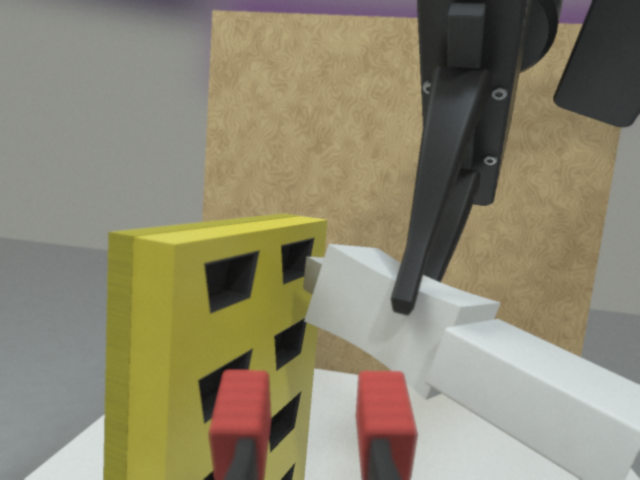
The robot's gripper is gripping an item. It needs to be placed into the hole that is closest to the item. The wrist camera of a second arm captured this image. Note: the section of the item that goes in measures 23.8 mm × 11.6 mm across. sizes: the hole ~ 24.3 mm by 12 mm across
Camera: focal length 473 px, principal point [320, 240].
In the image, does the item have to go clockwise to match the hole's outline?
No.

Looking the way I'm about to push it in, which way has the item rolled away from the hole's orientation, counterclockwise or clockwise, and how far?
Clockwise, 5°.

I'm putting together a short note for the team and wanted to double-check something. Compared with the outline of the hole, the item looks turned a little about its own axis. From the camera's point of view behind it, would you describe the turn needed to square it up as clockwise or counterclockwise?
Counterclockwise

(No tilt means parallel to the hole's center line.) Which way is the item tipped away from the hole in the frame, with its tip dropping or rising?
rising

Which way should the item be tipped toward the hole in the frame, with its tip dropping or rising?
dropping

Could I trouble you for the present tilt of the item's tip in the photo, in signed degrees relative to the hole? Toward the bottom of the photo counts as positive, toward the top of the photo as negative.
-14°

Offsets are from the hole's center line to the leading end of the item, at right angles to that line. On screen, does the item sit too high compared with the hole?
No

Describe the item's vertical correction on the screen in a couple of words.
Move it up

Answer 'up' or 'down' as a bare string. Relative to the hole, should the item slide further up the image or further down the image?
up

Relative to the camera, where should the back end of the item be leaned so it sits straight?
Away from the camera

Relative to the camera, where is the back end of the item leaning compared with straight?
Toward the camera

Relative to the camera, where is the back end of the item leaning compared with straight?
Toward the camera
